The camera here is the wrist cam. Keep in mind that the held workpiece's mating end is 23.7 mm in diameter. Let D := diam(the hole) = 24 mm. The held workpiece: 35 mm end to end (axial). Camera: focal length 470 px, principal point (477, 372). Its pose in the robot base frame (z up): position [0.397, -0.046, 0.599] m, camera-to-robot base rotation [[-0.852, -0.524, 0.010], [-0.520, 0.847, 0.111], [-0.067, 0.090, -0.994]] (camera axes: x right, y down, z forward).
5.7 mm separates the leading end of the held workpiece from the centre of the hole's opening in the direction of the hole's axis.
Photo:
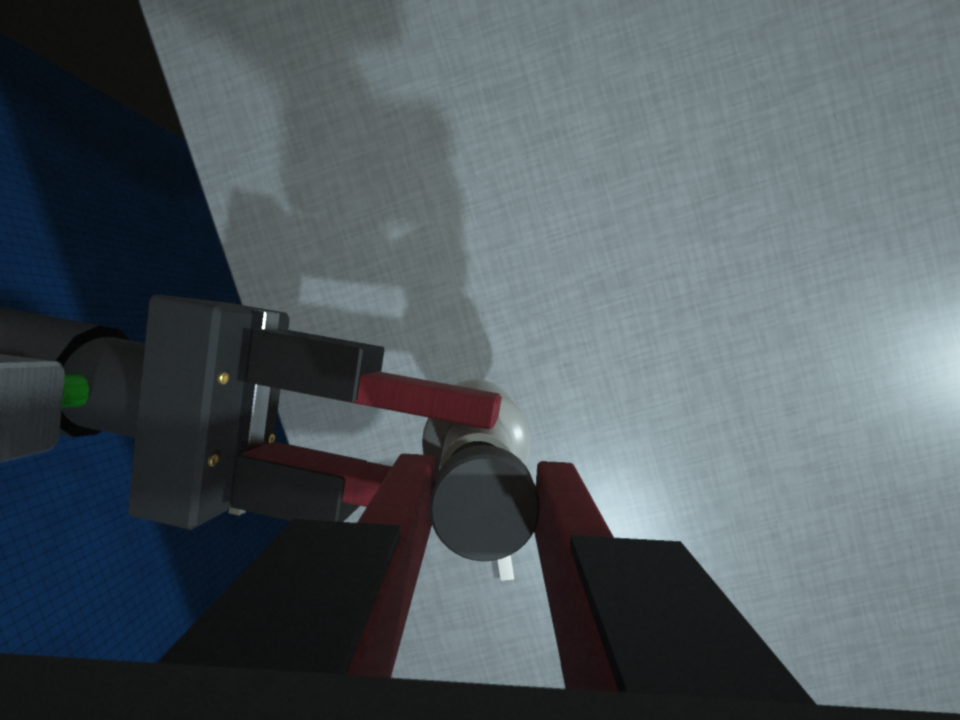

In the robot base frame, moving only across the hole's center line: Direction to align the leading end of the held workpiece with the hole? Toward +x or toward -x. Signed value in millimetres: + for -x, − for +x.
-1

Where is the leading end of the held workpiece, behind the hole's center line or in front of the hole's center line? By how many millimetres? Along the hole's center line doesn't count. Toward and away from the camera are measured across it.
In front, 1 mm

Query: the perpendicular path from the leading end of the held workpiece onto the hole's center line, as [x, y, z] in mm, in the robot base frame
[0.5, 1.7, 0.1]

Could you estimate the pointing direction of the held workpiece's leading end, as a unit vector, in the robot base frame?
[0.08, 0.03, -1.00]

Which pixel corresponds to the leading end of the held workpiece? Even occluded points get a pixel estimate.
(481, 473)

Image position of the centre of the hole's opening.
(478, 471)

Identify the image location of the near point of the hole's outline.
(475, 440)

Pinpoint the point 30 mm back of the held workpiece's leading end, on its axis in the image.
(484, 504)

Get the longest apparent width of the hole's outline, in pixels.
63 px

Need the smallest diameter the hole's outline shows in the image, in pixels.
60 px

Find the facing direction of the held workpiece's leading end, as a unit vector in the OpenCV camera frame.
[-0.02, -0.10, 0.99]

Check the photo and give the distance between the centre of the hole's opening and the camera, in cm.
18.3 cm

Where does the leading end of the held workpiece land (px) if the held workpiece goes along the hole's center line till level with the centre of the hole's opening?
(481, 468)
